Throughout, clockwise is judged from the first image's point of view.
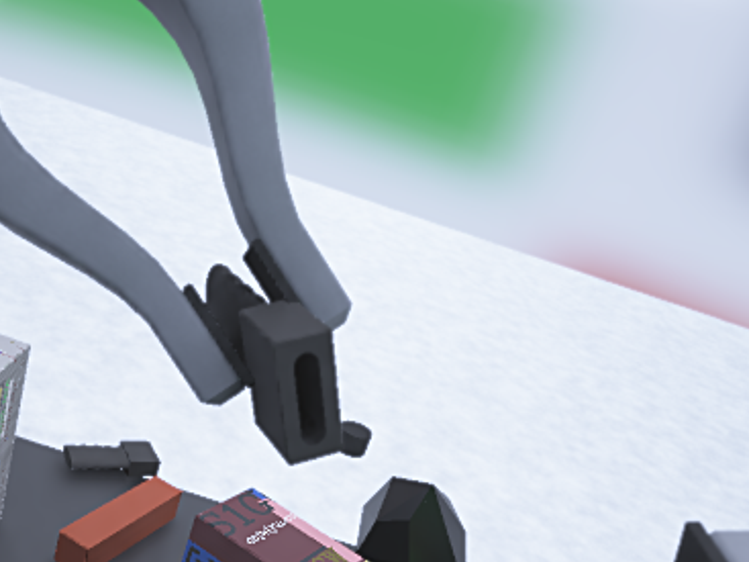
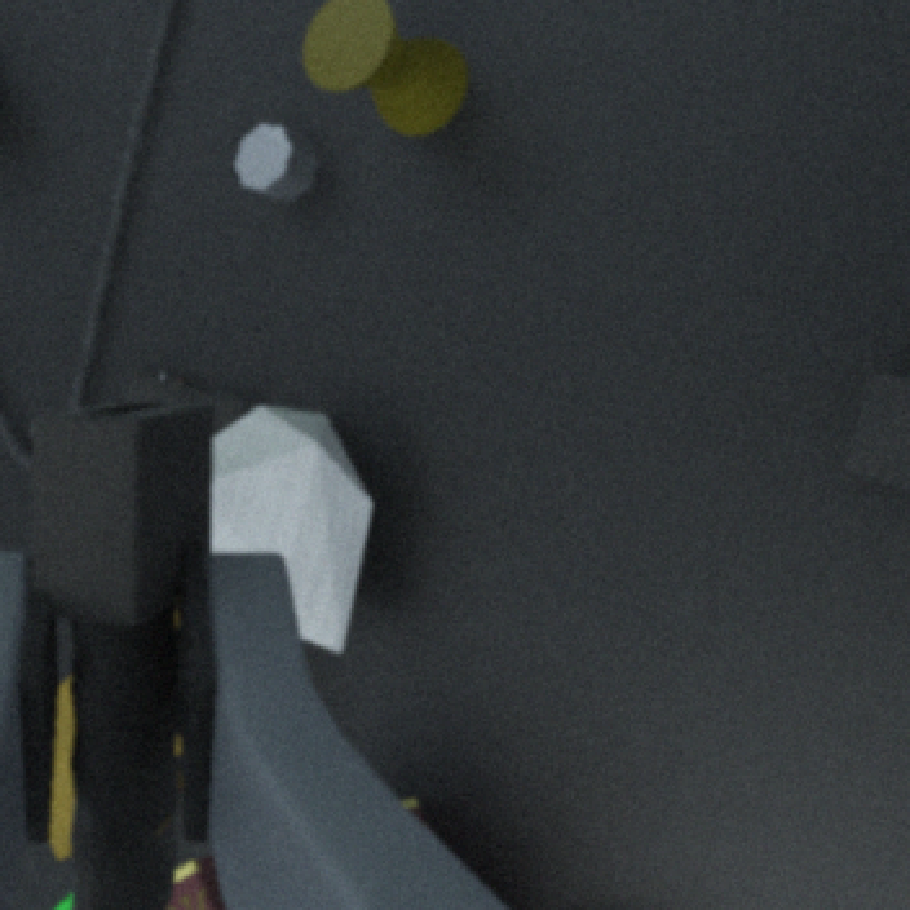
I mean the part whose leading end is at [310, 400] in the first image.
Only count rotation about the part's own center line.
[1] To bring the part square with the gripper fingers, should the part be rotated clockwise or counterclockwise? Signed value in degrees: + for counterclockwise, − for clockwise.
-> 21
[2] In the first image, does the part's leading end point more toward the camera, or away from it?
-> Toward
